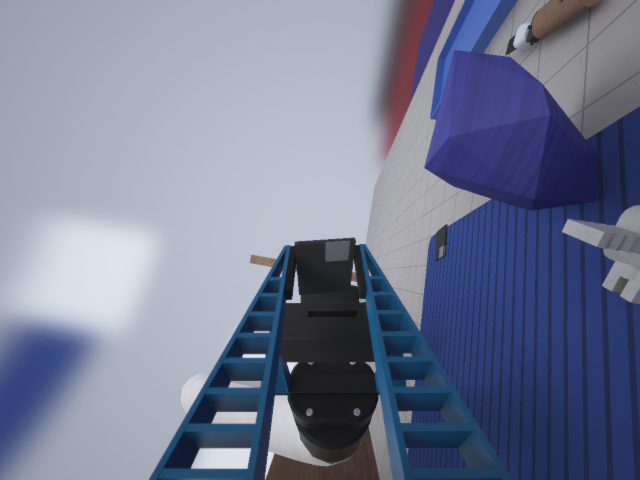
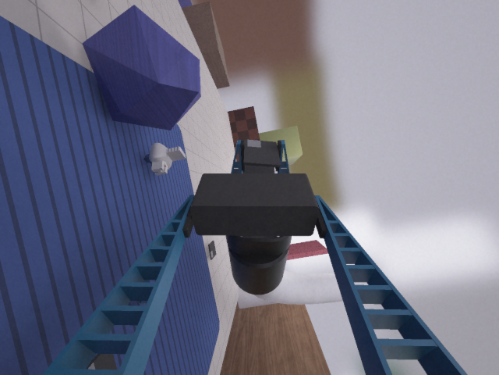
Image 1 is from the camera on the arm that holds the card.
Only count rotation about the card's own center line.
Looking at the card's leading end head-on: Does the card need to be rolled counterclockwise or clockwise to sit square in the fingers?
counterclockwise
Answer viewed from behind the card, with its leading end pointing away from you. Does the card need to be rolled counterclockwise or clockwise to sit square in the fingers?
clockwise
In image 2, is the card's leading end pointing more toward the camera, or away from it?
toward
